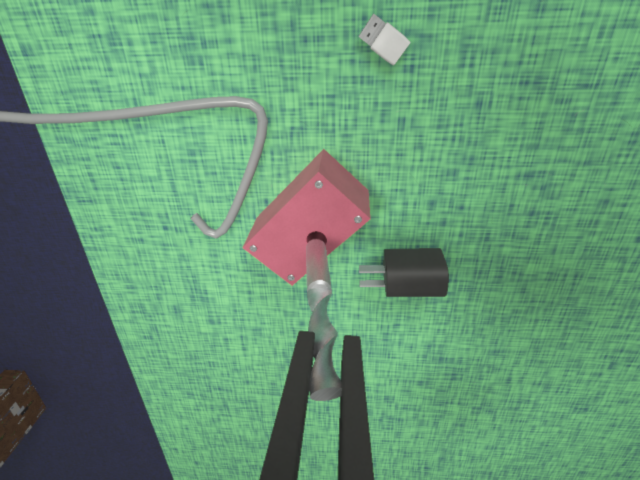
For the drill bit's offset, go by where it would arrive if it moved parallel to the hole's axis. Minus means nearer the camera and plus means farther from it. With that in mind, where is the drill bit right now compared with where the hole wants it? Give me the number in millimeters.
+1.3 mm
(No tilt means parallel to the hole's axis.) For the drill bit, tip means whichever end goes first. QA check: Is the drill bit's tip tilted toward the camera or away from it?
The tip is tilted 9° away from the camera.
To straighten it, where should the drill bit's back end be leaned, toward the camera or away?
It should be leaned away from the camera.
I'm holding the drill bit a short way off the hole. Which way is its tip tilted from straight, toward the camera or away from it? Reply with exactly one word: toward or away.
away
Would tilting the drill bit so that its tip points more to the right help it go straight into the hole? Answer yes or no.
yes
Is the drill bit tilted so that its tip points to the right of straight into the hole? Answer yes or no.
no
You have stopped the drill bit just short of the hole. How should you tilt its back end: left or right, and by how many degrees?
Left, 6°
